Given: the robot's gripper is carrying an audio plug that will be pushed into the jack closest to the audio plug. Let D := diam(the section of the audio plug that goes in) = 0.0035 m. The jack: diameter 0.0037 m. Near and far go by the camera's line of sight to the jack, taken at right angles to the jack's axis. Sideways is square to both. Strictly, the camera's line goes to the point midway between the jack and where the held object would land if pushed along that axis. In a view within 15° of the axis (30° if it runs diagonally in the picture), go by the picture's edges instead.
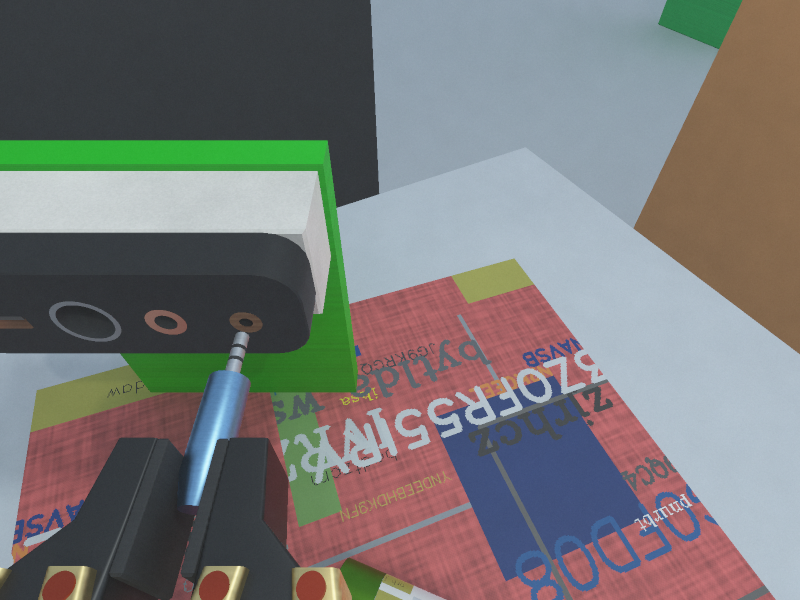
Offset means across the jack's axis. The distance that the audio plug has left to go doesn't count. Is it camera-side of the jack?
Yes.
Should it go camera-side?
No.
